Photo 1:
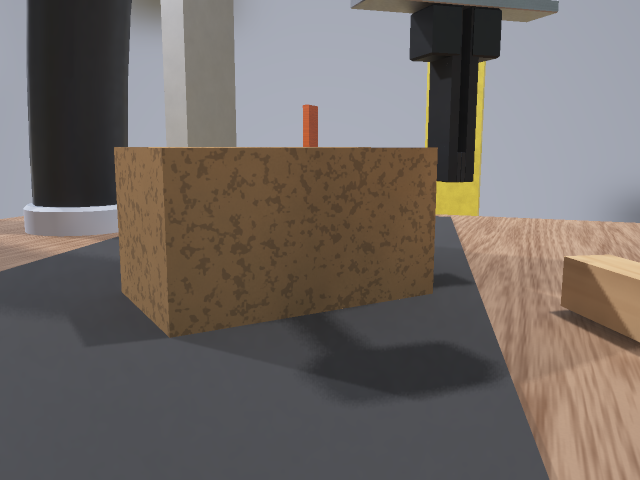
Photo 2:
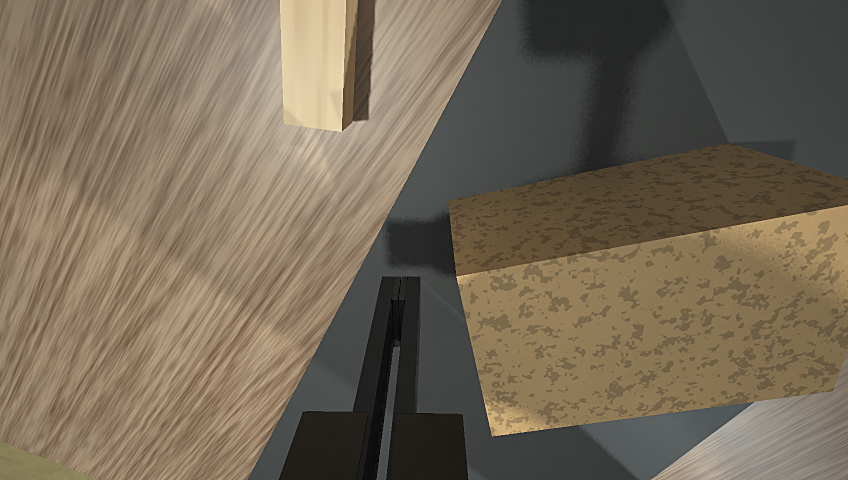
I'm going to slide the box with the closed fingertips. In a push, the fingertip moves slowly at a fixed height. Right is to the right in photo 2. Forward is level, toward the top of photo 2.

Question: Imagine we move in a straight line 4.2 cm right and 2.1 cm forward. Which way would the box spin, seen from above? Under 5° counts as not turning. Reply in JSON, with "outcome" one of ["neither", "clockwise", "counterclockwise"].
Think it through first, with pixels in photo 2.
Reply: The push goes from (402, 299) to (520, 251).
In photo 2, it goes mostly right.
The center of mass is at (615, 283). Projected to the push's height, it's at (635, 308).
The push's line passes above the center of mass.
Pushing right, above the center of mass, turns it clockwise.
Answer: {"outcome": "clockwise"}

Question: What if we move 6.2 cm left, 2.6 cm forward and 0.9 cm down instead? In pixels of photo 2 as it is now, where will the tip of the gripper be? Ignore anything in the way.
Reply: (235, 226)

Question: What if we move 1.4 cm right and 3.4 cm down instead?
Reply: (438, 256)

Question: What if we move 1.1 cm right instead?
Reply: (431, 300)

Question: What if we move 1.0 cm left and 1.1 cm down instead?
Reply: (380, 283)

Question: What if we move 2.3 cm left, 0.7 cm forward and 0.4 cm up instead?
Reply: (337, 290)

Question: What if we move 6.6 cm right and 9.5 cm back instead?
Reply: (541, 461)

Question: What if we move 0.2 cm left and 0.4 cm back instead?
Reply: (396, 309)
